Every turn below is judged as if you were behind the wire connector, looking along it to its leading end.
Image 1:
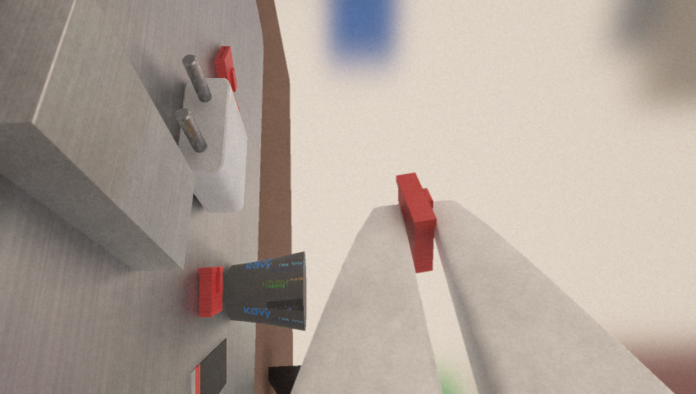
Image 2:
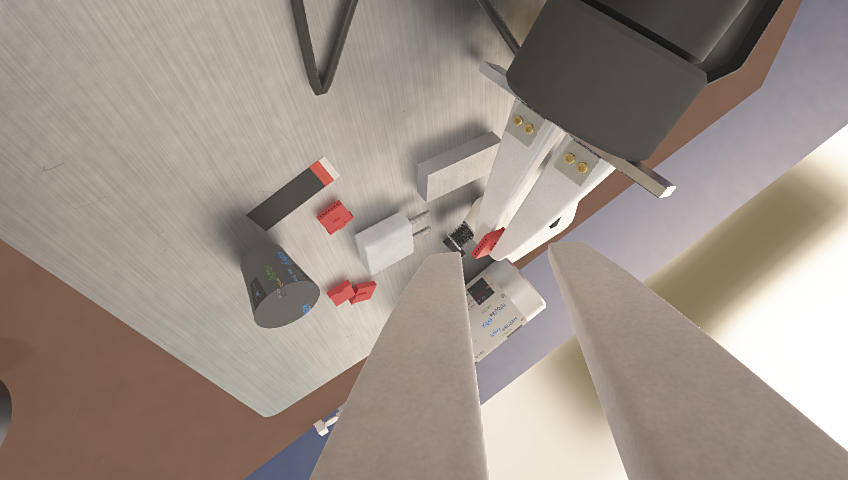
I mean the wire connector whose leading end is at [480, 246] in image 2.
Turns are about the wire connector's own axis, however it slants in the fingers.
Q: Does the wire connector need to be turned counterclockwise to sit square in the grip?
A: no
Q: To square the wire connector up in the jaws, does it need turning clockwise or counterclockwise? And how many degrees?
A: clockwise, 6.5 degrees
